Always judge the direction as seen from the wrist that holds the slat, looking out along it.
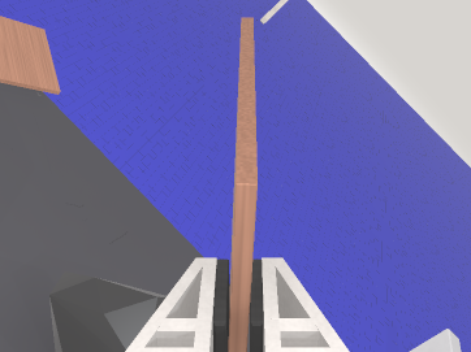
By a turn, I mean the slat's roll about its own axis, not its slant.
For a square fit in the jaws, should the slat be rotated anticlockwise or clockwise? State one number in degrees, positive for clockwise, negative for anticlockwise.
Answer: -3
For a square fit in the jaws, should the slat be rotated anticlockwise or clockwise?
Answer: Anticlockwise
